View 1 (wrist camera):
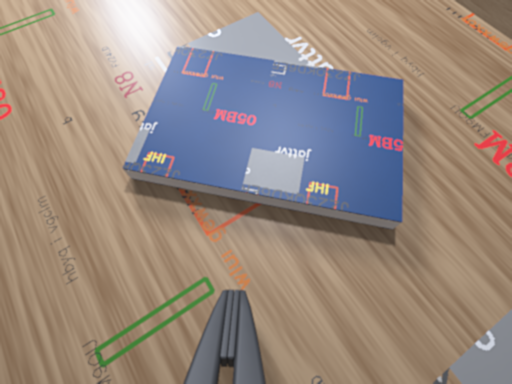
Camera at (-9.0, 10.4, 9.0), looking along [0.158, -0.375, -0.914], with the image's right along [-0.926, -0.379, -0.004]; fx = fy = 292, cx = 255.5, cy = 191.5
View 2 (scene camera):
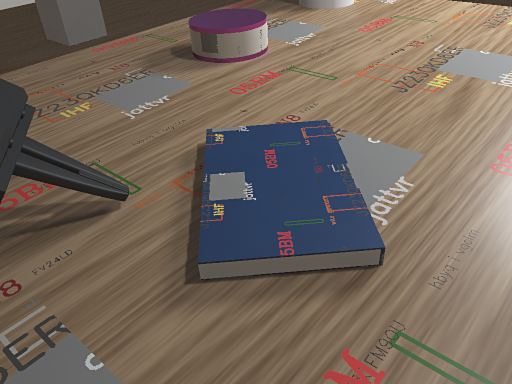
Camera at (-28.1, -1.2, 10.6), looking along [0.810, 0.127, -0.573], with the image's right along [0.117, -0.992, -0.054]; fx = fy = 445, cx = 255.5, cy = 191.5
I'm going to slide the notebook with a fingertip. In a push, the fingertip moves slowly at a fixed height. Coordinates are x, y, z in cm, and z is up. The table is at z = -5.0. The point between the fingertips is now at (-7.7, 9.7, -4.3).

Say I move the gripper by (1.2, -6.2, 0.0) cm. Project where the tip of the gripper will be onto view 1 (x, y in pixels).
(262, 166)

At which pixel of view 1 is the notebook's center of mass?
(272, 127)

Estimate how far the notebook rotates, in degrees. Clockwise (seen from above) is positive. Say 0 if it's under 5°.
0
